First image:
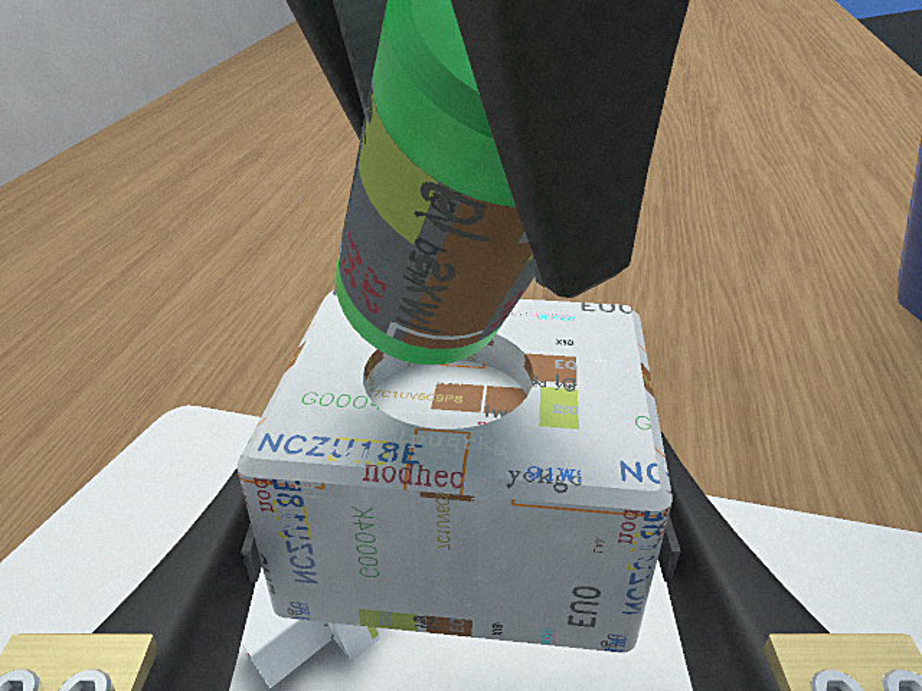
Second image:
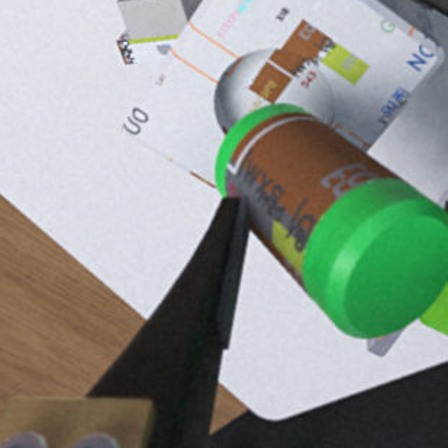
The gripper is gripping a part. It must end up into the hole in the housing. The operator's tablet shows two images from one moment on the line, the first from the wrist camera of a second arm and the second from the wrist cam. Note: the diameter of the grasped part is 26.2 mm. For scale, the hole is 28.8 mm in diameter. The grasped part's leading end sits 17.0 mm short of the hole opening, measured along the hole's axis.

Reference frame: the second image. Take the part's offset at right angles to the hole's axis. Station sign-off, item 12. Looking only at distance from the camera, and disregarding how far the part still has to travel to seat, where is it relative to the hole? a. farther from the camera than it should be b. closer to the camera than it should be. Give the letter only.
a

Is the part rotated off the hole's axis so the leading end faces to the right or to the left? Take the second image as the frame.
left

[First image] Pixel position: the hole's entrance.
(448, 372)

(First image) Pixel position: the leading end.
(420, 291)

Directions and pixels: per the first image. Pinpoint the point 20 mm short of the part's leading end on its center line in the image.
(452, 214)

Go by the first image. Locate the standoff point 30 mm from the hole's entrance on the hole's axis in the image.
(446, 206)

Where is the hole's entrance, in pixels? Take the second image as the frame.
(274, 106)

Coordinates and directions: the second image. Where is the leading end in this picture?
(267, 156)

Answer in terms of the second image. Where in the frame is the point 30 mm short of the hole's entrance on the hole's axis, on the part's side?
(260, 166)

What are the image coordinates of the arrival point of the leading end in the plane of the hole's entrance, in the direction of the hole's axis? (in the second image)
(274, 124)

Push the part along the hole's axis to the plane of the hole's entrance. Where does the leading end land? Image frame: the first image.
(423, 379)

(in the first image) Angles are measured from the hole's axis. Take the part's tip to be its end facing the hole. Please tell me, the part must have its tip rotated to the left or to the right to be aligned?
To the right.

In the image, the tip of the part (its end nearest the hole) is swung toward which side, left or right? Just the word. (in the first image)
left
